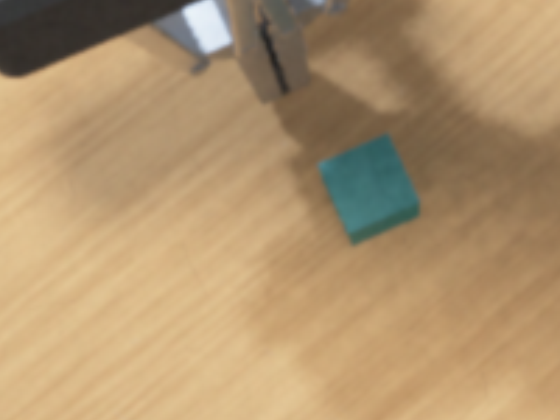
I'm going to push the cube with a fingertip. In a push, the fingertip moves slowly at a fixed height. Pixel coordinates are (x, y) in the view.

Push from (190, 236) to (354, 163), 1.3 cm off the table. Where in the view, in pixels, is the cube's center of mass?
(369, 190)

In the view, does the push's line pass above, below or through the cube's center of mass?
Above it

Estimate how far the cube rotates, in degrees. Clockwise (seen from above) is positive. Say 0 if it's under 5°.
32
